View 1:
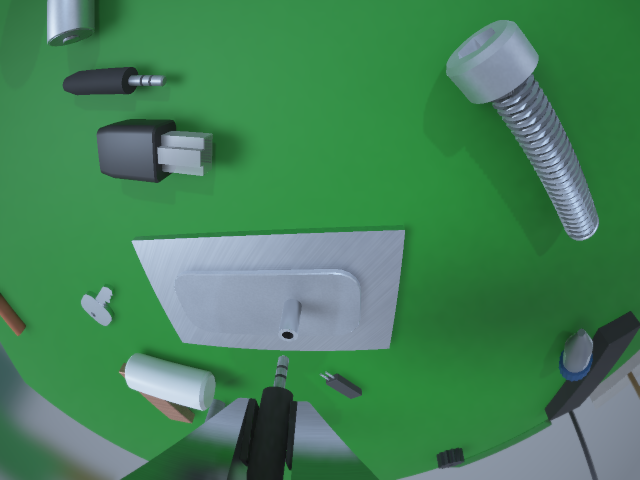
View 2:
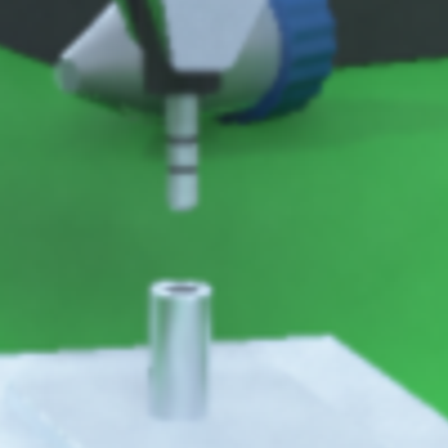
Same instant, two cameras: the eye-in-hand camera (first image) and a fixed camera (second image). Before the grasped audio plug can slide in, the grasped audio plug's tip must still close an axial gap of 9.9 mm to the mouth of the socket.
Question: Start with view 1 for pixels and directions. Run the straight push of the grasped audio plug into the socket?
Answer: Yes. It's lined up and straight, so slide it straight in.
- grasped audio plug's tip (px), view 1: (284, 357)
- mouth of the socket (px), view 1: (287, 335)
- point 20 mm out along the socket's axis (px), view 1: (279, 384)
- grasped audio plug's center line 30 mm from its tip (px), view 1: (270, 442)
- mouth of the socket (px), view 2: (181, 289)
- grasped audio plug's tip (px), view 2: (183, 207)
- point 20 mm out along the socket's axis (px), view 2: (185, 121)
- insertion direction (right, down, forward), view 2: [-0.02, 0.96, 0.28]
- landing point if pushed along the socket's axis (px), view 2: (180, 289)
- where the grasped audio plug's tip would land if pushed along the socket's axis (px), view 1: (287, 335)

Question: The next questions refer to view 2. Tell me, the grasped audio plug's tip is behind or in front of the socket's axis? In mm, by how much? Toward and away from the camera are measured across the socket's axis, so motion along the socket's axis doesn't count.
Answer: 0 mm
